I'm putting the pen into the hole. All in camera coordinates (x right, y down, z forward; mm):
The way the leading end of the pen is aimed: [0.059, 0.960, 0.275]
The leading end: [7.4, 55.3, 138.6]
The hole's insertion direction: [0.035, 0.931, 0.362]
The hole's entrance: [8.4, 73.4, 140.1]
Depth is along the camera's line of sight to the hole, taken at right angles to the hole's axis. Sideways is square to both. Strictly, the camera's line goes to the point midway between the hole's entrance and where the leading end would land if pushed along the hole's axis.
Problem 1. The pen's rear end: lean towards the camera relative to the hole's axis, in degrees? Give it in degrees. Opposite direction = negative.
-5

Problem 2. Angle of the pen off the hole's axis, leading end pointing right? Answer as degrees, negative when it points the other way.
2

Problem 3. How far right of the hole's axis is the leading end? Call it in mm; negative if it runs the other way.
-0.6

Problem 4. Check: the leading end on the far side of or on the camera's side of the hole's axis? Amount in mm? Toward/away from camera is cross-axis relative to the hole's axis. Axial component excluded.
far side, 5.1 mm
